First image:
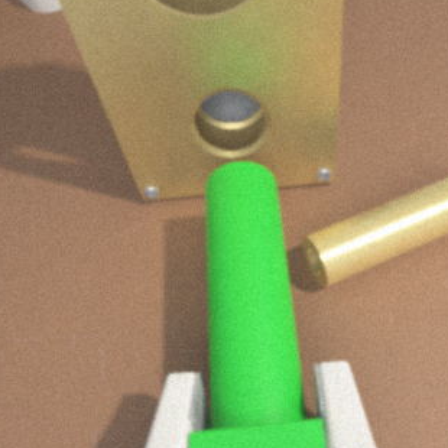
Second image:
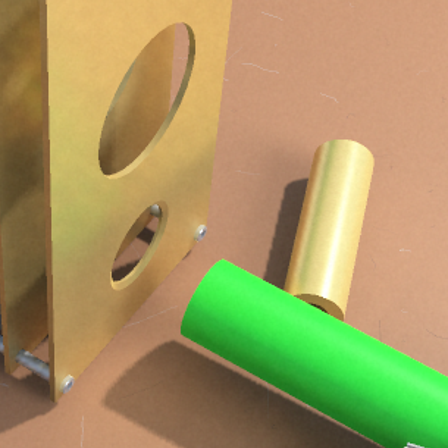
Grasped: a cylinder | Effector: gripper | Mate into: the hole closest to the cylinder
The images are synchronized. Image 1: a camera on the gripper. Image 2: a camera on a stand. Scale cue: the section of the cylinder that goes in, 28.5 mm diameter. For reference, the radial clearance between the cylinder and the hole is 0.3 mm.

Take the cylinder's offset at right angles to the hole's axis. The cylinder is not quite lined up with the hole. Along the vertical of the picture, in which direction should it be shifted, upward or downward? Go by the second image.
Upward
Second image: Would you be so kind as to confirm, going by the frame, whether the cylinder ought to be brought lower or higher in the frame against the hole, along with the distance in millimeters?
Higher, 4.7 mm
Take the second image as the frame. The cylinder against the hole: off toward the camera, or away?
away
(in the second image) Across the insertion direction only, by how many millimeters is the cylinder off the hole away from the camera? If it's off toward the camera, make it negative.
+11.4 mm
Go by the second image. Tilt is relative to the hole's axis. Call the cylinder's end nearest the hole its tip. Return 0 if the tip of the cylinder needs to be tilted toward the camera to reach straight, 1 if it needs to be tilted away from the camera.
1
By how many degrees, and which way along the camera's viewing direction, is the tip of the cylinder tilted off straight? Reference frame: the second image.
3° toward the camera
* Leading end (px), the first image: (241, 188)
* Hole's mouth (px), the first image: (230, 125)
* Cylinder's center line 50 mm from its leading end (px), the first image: (249, 294)
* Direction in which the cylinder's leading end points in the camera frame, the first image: [-0.08, -0.85, 0.52]
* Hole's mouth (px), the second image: (139, 245)
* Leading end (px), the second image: (203, 297)
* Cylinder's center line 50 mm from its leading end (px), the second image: (338, 370)
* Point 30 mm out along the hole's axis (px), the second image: (216, 288)
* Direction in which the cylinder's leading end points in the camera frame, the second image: [-0.81, -0.48, 0.35]
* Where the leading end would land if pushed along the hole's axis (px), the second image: (142, 263)
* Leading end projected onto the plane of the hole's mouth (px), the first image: (240, 148)
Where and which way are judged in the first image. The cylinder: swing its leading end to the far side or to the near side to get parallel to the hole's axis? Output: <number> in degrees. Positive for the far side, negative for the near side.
+1
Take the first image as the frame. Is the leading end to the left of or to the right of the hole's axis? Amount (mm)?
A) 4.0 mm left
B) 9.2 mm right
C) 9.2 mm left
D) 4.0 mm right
D
